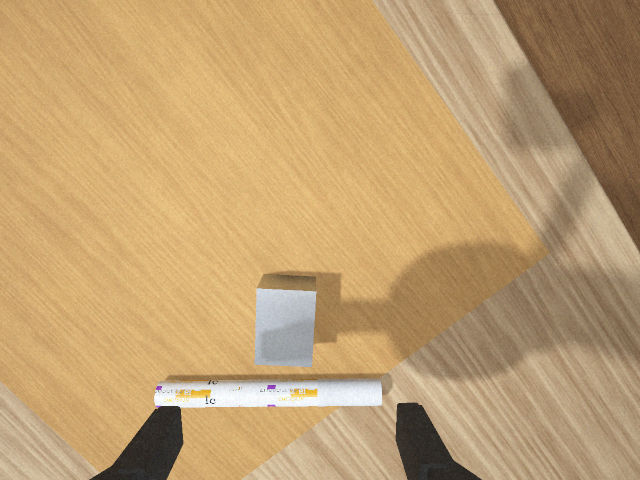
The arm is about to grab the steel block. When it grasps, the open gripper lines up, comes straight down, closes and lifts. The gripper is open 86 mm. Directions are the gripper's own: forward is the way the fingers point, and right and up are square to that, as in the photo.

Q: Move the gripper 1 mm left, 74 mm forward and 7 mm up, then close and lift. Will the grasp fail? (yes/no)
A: no

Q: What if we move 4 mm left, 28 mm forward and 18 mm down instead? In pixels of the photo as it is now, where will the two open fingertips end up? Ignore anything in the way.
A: (197, 420) and (374, 417)

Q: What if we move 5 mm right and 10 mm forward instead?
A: (202, 409) and (403, 406)

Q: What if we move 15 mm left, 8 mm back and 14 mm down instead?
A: (138, 473) and (360, 469)

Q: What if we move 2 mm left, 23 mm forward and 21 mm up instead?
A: (192, 349) and (382, 347)
